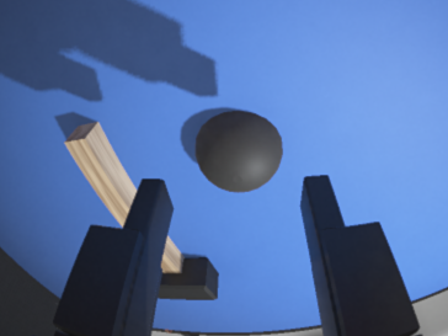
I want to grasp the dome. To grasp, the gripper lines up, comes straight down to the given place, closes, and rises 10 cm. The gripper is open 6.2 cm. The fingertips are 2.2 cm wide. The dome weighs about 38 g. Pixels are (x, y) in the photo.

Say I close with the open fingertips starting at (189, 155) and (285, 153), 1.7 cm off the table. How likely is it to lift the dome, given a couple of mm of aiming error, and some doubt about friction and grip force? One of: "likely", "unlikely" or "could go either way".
could go either way
